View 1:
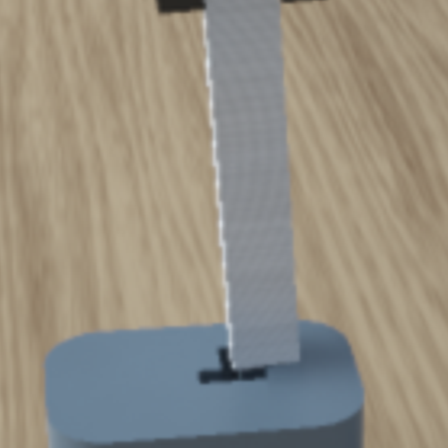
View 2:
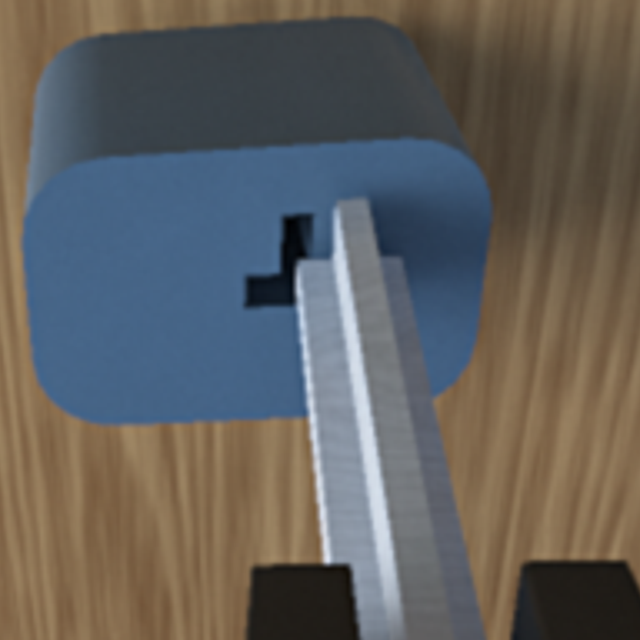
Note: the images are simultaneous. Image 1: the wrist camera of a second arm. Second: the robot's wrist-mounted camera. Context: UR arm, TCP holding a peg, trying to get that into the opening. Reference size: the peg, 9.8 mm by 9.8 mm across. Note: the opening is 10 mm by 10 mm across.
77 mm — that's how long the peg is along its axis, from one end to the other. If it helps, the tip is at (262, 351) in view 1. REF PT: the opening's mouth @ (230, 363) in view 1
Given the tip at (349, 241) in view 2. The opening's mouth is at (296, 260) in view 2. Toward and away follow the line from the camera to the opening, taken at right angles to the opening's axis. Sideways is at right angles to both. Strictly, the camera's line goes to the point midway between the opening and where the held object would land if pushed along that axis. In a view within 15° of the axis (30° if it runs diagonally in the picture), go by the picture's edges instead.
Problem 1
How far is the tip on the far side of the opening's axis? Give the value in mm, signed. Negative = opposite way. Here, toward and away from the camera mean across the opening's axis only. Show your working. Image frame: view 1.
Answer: View 1: tip at (262, 351), opening at (230, 363)
View 2: tip at (349, 241), opening at (296, 260)
Let g be the gap along the axis, d the offset away from view 1's camera, and s the offset to the right in view 1
s ≈ 4.7 mm
In view 1 it looks 1.8 mm out along the axis: 0.85 g + 0.52 d - 0.01 s = 1.8
In view 2 it looks -0.5 mm out along the axis: 0.47 g - 0.83 d + 0.3 s = -0.5
Solving: g = 0.6 mm, d = 2.6 mm
Answer: 2.6

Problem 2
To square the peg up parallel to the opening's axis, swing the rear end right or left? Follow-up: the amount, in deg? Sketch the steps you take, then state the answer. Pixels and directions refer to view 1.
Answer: Tip at (262, 351)
50 mm back along its center line: (241, 43)
If it were straight, that would be at (260, 36)
The difference has a component of 19.5 px left
At about 7.47 px/mm, that's 19.5 / 7.47 = 2.6 mm
Its rear end leans asin(2.6 / 50) = 3° that way, so its tip points right
Answer: right, 3 deg

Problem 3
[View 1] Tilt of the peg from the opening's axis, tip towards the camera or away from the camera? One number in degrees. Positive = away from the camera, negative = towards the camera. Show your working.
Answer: If it were straight, the peg would be seen about 59° from end-on
It's seen about 56° from end-on
Its rear end leans 59 - 56 = 3° towards the camera, so its tip points away from the camera
Answer: 3

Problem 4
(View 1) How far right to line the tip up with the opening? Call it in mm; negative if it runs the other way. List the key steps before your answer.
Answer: Tip at (262, 351), opening at (230, 363)
Gap along the axis ≈ 0.6 mm
Pushed straight in, it lands at (262, 354)
Its miss has a component of 31.8 px right
Scale that way ≈ 6.82 px/mm
Offset = 31.8 / 6.82 = 4.7 mm
Answer: -4.7
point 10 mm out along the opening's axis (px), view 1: (229, 304)
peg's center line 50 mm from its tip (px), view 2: (408, 597)
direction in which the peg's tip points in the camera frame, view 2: [0.11, -0.63, 0.77]
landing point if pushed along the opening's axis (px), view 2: (348, 239)
